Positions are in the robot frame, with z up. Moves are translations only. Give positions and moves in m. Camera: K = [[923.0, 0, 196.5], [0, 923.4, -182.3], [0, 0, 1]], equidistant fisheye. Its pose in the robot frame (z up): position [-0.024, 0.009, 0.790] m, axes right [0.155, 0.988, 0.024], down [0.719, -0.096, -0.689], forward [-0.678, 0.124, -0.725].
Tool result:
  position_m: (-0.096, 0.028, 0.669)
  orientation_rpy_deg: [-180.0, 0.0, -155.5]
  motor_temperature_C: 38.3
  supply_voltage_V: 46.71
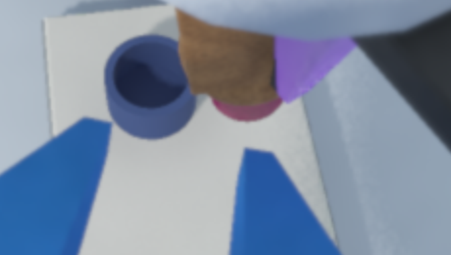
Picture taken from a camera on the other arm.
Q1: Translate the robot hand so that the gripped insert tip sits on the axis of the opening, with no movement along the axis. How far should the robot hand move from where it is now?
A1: (-0.015, -0.016, 0.000)
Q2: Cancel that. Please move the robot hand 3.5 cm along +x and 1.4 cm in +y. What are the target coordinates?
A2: (-0.061, 0.042, 0.669)
